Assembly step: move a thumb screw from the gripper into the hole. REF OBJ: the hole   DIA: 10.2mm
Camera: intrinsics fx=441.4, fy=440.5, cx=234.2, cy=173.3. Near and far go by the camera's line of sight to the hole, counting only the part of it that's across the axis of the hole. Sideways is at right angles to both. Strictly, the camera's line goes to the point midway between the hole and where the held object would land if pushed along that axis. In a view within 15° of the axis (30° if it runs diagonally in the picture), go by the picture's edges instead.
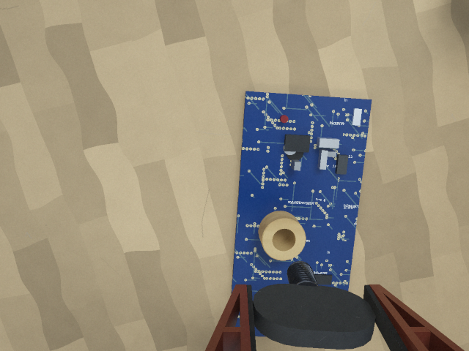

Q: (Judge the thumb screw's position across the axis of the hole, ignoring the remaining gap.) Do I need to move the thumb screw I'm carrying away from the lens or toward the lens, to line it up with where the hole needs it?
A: I need to move it toward the lens.
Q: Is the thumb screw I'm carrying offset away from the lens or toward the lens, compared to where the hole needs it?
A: It's offset away from the lens.
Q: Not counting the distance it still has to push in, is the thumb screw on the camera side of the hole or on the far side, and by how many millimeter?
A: On the far side, 4.8 mm.
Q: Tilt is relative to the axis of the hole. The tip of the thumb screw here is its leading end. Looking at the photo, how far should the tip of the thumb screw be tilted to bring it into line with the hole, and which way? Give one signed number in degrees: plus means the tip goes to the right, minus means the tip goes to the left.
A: -5°
